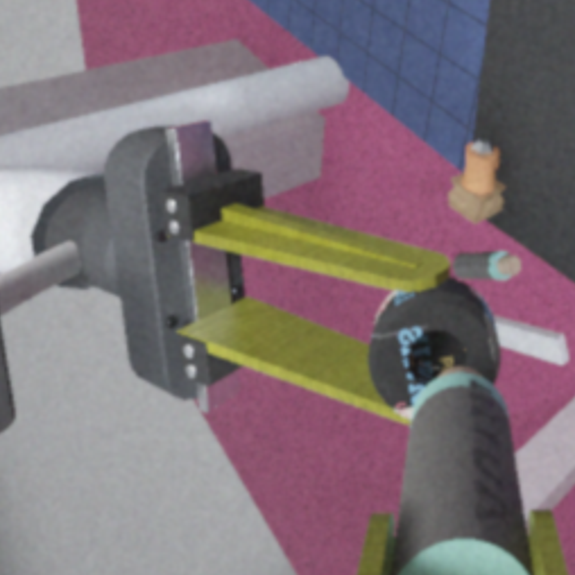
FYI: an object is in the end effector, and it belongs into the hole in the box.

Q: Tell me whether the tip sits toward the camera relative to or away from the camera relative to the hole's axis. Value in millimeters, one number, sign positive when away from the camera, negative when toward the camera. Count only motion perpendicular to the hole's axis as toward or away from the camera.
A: 4.9
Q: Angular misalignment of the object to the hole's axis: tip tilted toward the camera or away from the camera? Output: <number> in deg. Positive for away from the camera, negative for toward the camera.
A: 1.6
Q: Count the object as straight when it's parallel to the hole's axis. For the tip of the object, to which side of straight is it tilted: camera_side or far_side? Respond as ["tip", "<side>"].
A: ["tip", "far_side"]
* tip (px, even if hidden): [460, 394]
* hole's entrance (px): [436, 359]
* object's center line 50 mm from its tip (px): [461, 528]
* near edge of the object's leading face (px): [459, 367]
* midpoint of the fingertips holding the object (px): [461, 544]
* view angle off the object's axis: 26.1°
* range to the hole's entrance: 19.4 cm
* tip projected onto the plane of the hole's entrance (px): [458, 375]
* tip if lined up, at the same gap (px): [436, 377]
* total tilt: 2.3°
